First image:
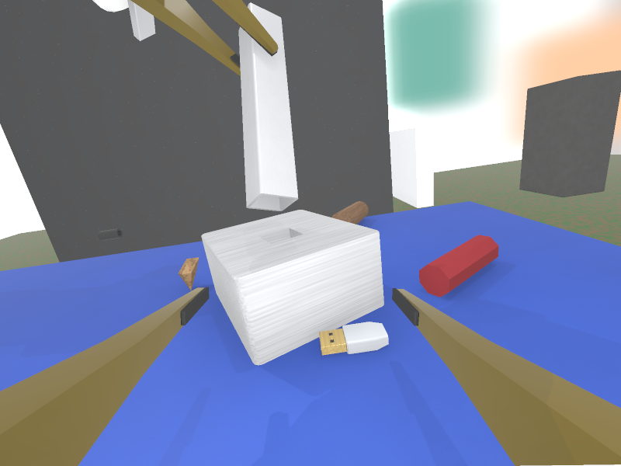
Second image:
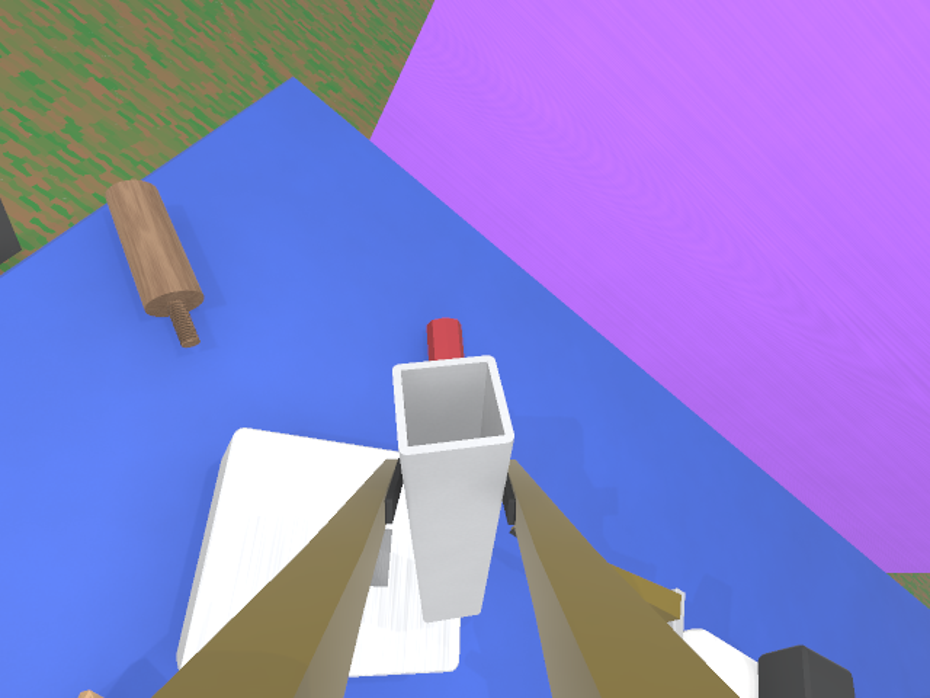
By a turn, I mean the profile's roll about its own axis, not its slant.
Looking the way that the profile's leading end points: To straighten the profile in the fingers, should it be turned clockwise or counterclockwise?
clockwise

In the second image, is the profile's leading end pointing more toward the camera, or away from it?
away

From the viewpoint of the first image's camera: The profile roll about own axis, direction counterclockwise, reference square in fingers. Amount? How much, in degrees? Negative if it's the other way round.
-8
